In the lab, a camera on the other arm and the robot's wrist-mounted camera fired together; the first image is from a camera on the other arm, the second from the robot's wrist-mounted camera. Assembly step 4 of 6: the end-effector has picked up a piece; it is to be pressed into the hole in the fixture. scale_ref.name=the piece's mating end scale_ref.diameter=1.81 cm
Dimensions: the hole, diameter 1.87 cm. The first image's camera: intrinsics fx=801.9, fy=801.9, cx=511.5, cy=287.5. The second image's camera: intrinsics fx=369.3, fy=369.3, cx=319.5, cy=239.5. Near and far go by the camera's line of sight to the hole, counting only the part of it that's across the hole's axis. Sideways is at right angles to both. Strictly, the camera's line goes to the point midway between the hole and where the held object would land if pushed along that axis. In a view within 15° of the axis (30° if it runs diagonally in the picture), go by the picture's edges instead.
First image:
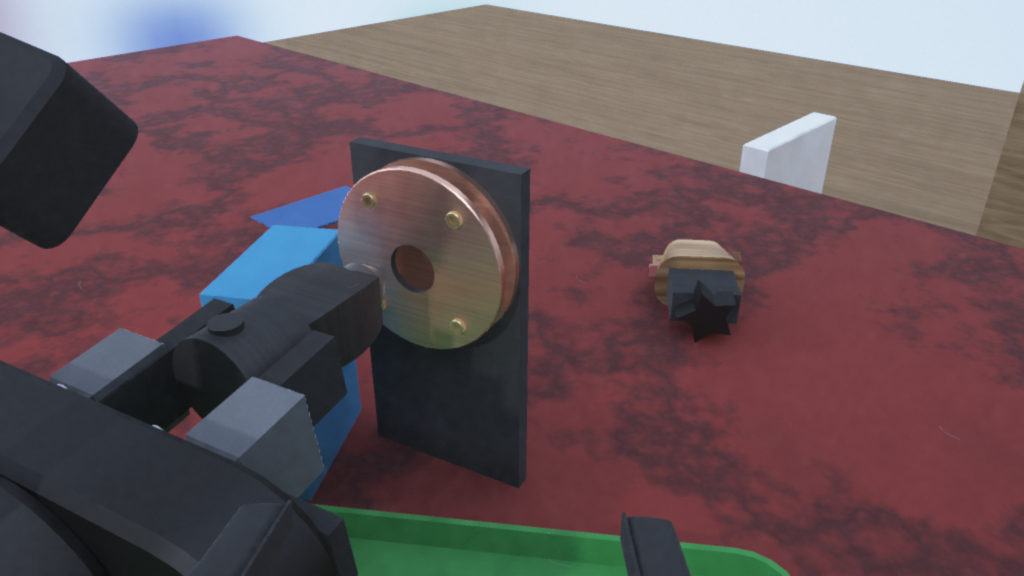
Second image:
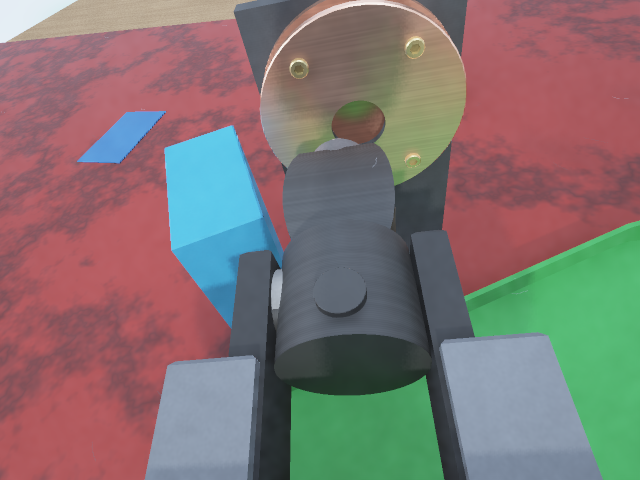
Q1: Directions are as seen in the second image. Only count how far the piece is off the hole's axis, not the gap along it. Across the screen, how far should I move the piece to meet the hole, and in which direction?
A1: 7.5 mm to the right
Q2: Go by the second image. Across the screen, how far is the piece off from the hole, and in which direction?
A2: 7.5 mm to the left
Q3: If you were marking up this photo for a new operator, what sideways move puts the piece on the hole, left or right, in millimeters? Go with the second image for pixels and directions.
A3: Right, 7.5 mm
